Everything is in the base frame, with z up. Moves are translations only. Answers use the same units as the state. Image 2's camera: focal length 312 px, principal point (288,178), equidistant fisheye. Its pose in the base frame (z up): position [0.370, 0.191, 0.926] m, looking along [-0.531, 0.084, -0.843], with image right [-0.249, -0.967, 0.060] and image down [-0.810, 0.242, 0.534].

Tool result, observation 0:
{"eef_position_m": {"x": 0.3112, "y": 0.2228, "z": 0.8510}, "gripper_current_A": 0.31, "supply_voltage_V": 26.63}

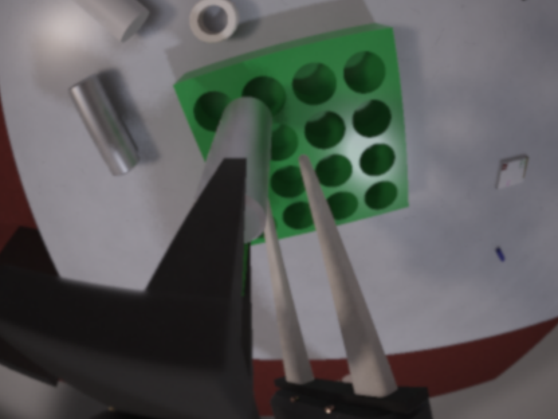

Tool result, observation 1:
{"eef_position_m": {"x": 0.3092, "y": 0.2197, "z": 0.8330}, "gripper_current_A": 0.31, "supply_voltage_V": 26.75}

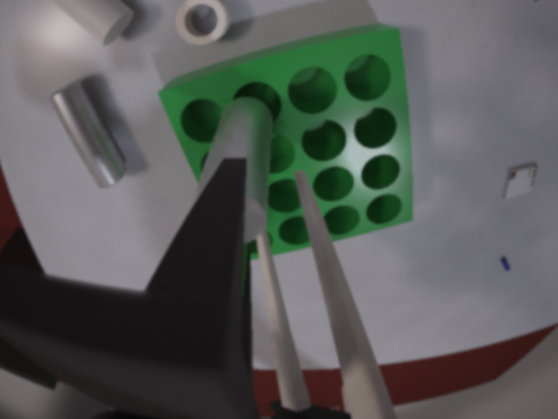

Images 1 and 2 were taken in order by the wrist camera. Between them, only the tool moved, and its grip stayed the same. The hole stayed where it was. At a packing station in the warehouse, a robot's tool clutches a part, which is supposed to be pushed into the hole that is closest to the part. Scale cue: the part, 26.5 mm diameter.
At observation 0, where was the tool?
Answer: {"x": 0.3112, "y": 0.2228, "z": 0.8510}

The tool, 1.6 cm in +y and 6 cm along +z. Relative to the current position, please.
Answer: {"x": 0.0000, "y": 0.0160, "z": 0.0600}
